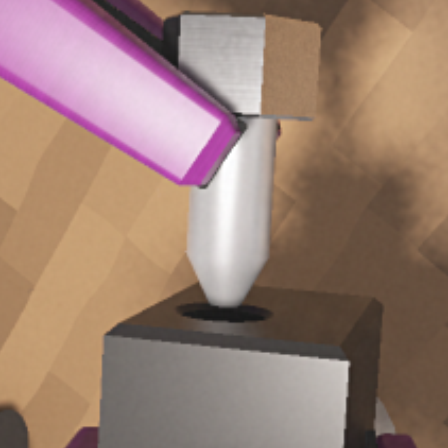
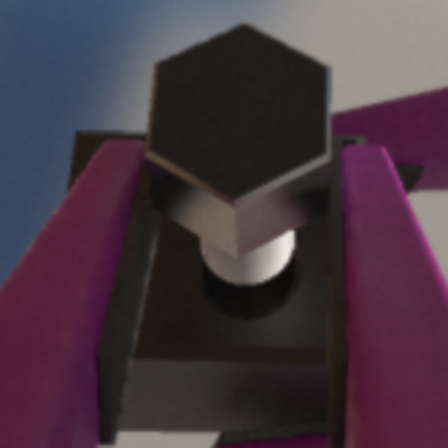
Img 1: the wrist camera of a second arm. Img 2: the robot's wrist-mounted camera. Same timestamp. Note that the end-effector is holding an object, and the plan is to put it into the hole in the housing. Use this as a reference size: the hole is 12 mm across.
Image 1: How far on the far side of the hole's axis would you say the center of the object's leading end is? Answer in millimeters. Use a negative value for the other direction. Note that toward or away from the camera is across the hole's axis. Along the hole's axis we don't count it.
0.1
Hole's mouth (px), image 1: (224, 311)
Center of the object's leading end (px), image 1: (225, 303)
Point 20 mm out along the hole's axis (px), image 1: (232, 165)
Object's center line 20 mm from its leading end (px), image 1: (233, 157)
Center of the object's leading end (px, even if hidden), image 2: (248, 262)
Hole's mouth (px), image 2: (248, 266)
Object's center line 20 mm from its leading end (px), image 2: (244, 189)
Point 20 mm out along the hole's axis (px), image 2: (245, 193)
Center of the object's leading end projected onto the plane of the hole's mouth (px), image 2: (248, 265)
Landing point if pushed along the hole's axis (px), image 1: (224, 311)
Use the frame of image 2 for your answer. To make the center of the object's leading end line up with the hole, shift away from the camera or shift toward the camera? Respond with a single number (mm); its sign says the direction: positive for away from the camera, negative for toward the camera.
0.0
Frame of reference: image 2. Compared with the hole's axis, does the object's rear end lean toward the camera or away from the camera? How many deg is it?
0.0°
